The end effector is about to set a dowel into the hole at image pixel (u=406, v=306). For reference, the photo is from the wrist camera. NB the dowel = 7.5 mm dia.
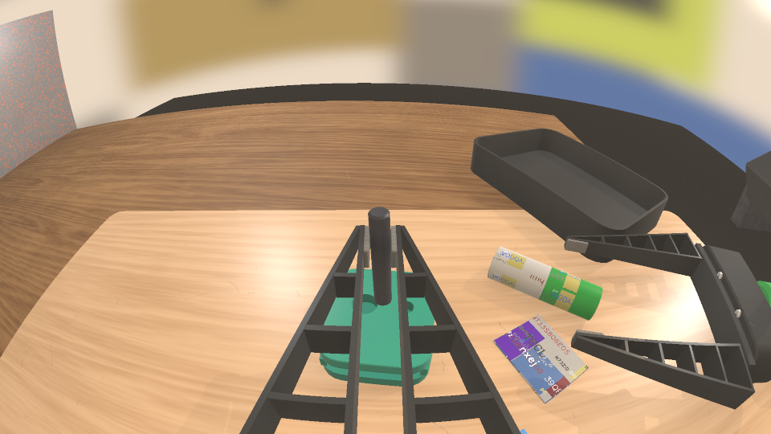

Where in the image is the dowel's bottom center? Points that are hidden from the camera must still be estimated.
[383, 300]
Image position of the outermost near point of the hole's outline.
[406, 313]
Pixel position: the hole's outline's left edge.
[398, 306]
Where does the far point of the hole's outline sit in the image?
[406, 301]
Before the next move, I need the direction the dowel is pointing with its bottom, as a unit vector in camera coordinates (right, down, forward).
[0.04, 0.82, 0.57]
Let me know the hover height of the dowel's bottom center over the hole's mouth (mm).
17.8 mm
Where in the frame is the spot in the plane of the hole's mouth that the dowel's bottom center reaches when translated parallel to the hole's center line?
[383, 324]
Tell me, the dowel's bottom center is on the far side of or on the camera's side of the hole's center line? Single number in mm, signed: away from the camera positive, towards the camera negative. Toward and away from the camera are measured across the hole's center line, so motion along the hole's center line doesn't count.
-11.0
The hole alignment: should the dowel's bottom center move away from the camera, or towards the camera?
Away
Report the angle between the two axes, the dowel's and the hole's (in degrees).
1 degree
